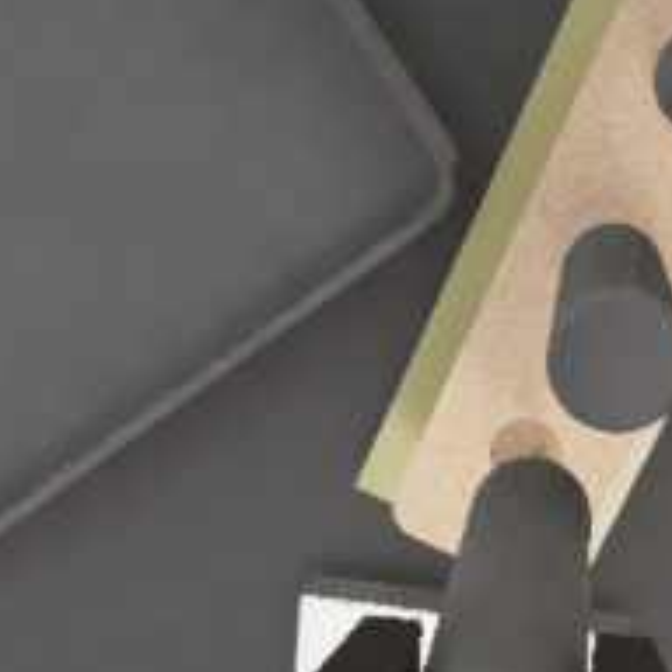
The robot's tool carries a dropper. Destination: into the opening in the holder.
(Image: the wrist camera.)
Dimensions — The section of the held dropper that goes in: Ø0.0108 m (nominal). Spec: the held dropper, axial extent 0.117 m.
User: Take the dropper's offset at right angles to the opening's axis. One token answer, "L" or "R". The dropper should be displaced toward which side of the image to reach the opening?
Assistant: L

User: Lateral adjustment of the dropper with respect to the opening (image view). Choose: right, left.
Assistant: Left

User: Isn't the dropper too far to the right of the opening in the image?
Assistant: Yes

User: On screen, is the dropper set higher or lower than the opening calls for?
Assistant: higher

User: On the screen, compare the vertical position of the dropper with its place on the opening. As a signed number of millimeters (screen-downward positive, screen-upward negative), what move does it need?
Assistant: +3 mm

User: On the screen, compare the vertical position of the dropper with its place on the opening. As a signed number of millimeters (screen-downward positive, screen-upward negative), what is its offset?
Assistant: -3 mm
